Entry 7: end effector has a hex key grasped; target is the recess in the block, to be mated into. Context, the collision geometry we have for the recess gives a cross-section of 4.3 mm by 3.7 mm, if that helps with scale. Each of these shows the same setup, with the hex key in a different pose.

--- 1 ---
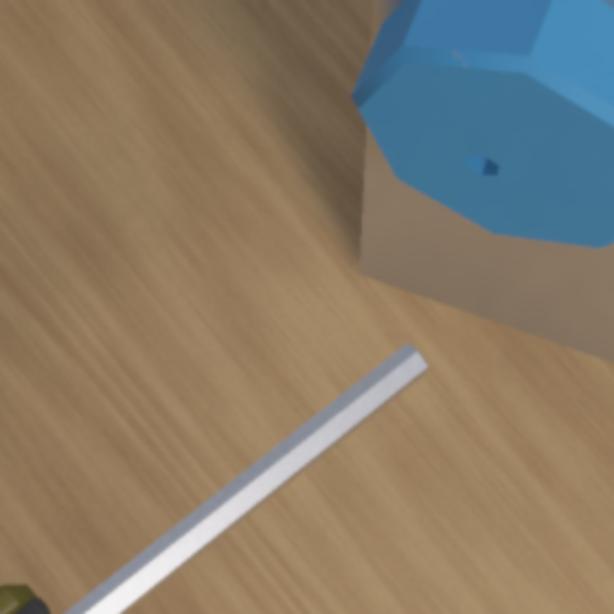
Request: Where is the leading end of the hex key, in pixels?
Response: (417, 357)

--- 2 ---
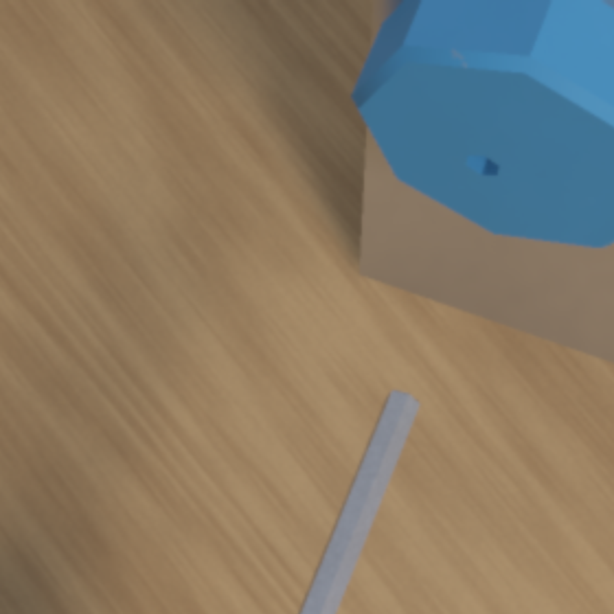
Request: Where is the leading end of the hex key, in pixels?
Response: (404, 398)

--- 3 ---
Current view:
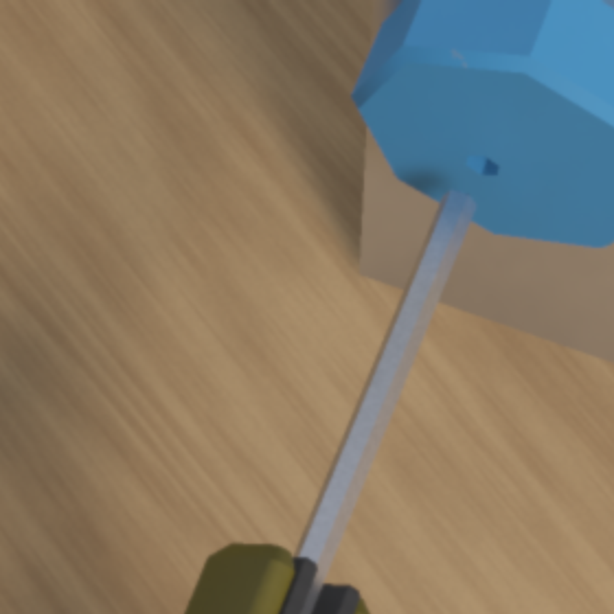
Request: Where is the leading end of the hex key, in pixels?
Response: (460, 199)
